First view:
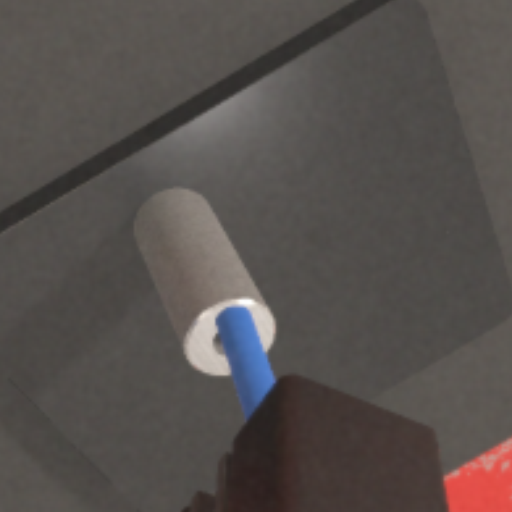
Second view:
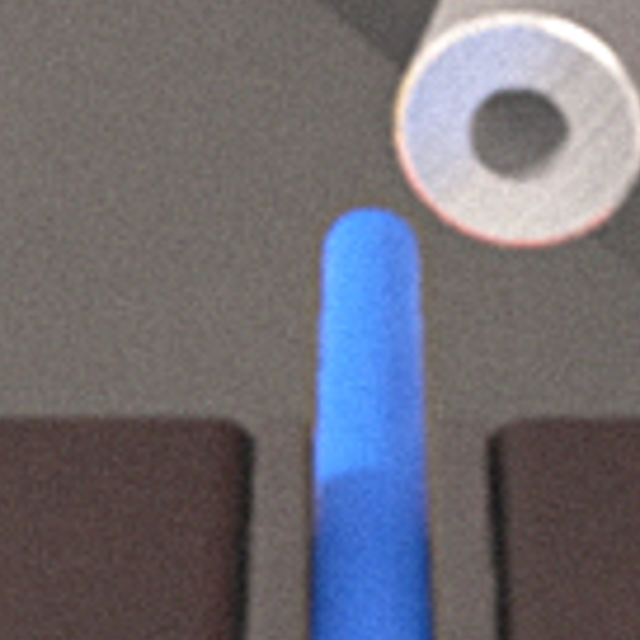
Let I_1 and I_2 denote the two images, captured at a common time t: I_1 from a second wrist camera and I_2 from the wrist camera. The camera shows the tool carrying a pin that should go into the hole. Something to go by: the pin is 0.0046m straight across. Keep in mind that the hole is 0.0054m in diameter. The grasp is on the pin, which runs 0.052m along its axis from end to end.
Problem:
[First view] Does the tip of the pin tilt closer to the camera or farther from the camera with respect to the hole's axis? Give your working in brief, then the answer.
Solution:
If it were straight, the pin would be seen about 40° from end-on
It's seen about 48° from end-on
Its rear end leans 48 - 40 = 8° farther from the camera, so its tip points closer to the camera
So: Closer

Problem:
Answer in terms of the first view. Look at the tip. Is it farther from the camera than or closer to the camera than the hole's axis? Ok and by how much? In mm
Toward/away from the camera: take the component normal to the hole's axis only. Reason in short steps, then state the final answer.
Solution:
The first view: tip at (232, 316), hole at (231, 340)
The second view: tip at (371, 249), hole at (518, 134)
Let g be the gap along the axis, d the offset away from the first view's camera, and s the offset to the right in the first view
s ≈ 1.5 mm
In the first view it looks -2.6 mm out along the axis: 0.67 g + 0.75 d - 0.01 s = -2.6
In the second view it looks 7.8 mm out along the axis: 0.4 g - 0.79 d - 0.46 s = 7.8
Solving: g = 5.2 mm, d = -8.1 mm
So: Closer, 8.1 mm
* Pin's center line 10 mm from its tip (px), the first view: (252, 376)
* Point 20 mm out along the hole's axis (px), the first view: (281, 440)
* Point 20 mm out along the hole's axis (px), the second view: (465, 307)
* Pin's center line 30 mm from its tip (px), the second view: (371, 567)
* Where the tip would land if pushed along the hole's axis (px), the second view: (388, 207)
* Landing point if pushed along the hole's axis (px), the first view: (220, 293)

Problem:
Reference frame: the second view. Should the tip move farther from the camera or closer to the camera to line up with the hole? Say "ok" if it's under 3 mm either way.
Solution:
Closer

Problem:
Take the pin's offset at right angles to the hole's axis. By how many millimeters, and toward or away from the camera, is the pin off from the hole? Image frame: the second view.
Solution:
6.5 mm away from the camera.
